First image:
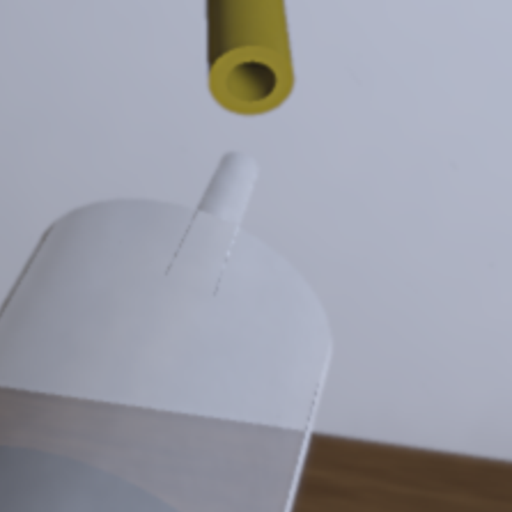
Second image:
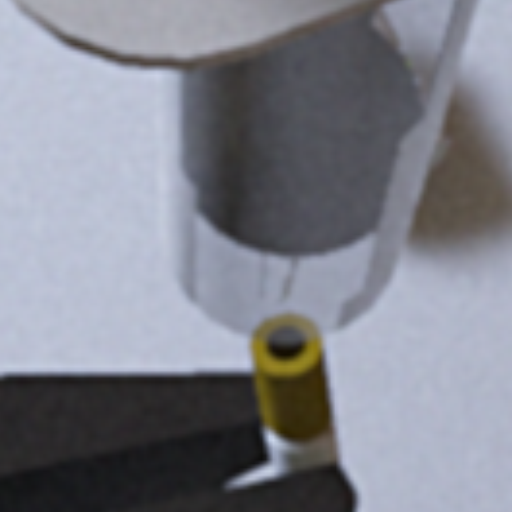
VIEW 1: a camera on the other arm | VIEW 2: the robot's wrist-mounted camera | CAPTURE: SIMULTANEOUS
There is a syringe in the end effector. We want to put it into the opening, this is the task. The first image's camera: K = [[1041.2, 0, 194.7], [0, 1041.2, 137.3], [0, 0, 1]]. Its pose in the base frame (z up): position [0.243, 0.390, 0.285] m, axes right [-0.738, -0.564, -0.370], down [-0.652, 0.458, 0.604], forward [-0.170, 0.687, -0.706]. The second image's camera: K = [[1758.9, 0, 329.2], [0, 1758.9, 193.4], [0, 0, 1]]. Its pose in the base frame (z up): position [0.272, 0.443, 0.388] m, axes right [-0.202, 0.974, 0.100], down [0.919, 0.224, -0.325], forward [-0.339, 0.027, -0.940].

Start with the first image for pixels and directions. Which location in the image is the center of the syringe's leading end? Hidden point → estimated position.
[239, 165]
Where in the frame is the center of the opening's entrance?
[251, 81]
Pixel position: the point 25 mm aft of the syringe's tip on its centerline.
[126, 437]
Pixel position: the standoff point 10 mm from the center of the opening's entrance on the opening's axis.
[257, 158]
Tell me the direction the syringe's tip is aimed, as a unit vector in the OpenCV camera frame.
[0.30, -0.63, 0.72]
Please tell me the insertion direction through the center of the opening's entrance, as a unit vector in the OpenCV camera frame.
[-0.01, -0.64, 0.77]
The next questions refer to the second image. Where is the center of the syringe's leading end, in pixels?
[274, 289]
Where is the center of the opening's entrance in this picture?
[286, 343]
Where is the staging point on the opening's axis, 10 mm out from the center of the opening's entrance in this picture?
[275, 285]
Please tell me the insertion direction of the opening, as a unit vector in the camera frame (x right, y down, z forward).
[0.08, 0.62, 0.78]
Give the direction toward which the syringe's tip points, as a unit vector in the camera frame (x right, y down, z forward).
[-0.07, 0.39, 0.92]
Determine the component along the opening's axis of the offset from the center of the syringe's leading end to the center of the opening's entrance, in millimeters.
11.6 mm
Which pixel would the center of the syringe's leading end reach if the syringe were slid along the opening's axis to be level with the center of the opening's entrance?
[286, 357]
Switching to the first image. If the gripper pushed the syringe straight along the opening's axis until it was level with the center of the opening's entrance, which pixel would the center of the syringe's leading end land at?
[234, 76]
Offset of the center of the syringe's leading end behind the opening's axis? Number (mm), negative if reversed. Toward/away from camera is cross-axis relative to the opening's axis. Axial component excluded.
-0.7
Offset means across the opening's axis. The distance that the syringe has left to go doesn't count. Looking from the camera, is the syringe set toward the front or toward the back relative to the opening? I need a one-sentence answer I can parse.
It is set toward the front.
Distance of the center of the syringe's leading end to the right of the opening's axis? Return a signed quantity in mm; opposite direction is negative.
-1.4
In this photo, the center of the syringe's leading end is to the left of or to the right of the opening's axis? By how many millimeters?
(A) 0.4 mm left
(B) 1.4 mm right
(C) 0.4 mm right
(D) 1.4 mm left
D
